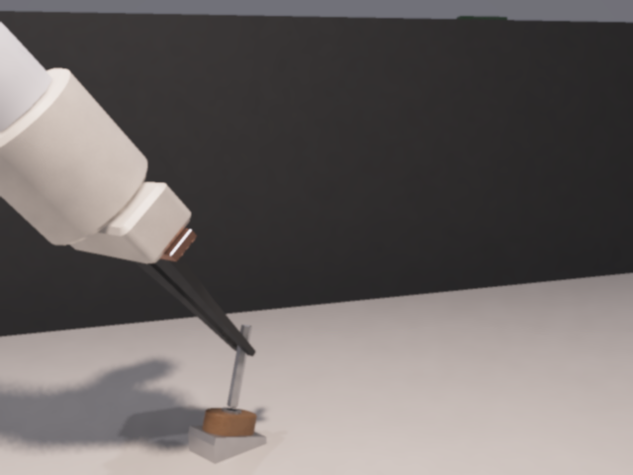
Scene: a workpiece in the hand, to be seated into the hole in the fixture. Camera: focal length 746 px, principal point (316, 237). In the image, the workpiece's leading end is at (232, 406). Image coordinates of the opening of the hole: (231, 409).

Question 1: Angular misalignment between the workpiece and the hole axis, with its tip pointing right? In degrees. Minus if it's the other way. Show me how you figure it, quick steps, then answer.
Tip at (232, 406)
50 mm back along its center line: (245, 334)
If it were straight, that would be at (245, 334)
The difference has a component of 0.1 px left
At about 1.45 px/mm, that's 0.1 / 1.45 = 0.1 mm
Its tail end leans asin(0.1 / 50) = 0° that way
Final answer: 0

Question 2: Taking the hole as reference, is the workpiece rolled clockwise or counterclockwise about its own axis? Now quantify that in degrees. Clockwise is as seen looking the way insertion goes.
Can't tell exactly from this view: probably between 35° clockwise and 7° counterclockwise. A closer look or another angle would help.

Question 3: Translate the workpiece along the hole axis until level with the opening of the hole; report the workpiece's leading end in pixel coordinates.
(231, 409)
